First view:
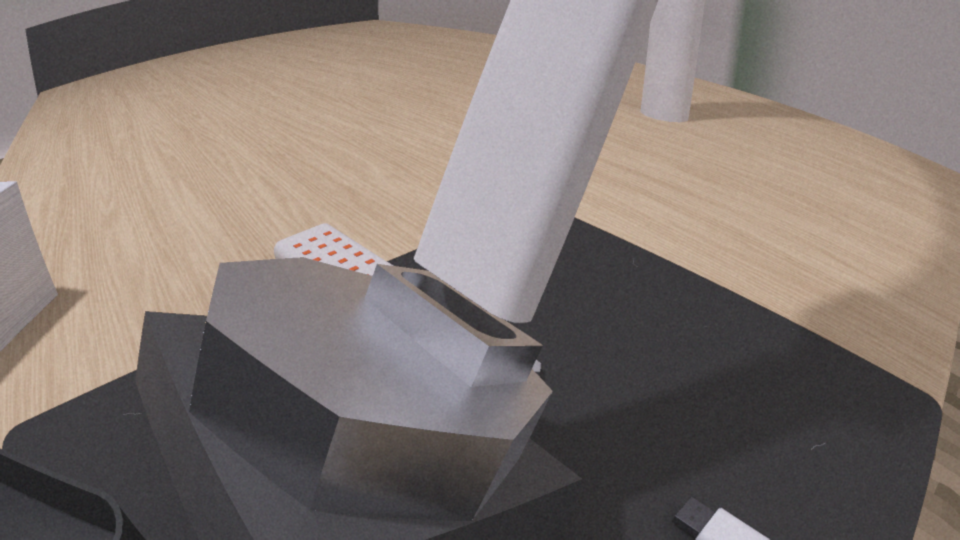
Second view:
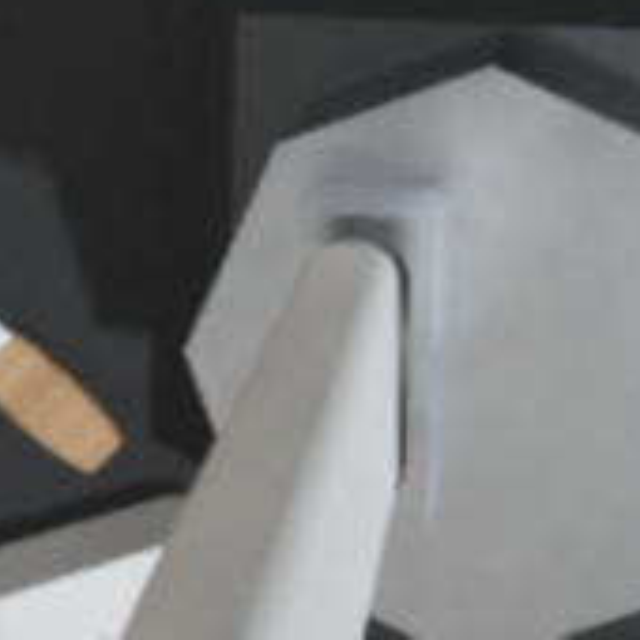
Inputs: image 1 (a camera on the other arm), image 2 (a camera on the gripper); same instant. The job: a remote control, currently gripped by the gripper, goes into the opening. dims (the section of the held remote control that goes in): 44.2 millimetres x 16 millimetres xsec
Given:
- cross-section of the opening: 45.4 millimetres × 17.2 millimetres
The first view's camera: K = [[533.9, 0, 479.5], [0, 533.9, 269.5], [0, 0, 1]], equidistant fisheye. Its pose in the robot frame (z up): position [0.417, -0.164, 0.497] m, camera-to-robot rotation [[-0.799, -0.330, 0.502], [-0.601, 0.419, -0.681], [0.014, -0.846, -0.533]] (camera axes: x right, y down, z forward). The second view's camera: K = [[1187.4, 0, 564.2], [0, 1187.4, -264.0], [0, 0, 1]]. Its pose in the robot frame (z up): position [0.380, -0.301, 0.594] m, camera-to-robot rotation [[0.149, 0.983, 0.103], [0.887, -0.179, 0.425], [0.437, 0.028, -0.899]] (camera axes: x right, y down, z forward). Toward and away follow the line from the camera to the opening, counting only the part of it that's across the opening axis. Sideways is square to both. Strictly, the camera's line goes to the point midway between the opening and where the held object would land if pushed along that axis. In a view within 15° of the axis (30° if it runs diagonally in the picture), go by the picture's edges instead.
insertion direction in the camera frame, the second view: [0.05, -0.02, 1.00]
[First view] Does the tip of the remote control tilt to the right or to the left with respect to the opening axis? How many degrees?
right, 1.0°
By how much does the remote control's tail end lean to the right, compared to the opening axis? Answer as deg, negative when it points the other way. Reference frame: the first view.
-1.0
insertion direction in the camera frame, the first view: [-0.37, 0.91, 0.20]
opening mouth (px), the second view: (357,371)
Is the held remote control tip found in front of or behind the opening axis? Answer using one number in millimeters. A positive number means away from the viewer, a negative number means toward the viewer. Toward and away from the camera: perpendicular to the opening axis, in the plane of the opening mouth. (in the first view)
-1.7
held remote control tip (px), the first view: (469,287)
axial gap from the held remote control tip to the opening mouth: 6.6 mm
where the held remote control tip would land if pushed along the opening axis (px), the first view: (461,306)
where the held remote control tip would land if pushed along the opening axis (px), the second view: (357,356)
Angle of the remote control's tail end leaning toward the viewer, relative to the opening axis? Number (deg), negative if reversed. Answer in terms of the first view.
2.7
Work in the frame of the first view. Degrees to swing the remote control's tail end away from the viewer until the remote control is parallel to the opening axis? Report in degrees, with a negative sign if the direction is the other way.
2.7
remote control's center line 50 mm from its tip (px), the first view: (531,128)
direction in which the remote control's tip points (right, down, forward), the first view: [-0.35, 0.90, 0.24]
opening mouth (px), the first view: (455,302)
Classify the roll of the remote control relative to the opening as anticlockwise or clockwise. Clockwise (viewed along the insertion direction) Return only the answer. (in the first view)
anticlockwise
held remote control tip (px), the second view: (348,377)
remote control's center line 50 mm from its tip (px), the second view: (272,601)
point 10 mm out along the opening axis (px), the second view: (343,406)
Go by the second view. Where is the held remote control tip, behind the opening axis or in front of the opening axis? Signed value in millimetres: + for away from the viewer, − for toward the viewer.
-2.5
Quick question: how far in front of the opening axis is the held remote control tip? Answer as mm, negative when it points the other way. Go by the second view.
2.5
